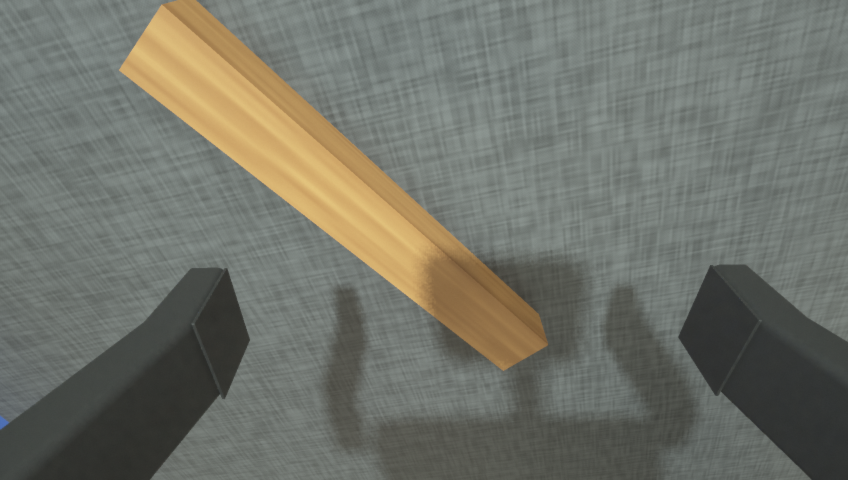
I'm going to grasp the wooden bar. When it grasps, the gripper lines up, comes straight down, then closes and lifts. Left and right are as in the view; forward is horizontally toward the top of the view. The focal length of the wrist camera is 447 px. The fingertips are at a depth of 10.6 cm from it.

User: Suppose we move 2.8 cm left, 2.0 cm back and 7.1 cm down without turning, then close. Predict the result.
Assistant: It's held firmly, and lifts cleanly.
